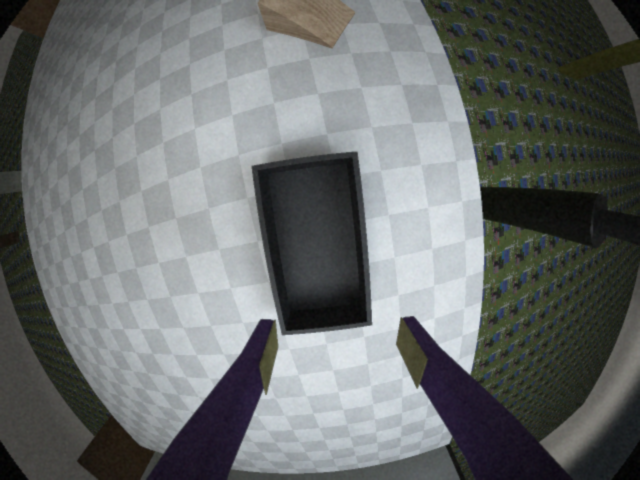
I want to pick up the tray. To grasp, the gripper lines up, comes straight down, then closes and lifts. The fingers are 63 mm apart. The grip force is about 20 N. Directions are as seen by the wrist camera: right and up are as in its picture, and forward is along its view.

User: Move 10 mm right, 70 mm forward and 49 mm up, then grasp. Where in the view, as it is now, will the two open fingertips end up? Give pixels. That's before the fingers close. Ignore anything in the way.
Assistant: (304, 239) and (383, 239)

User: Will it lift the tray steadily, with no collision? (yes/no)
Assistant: yes
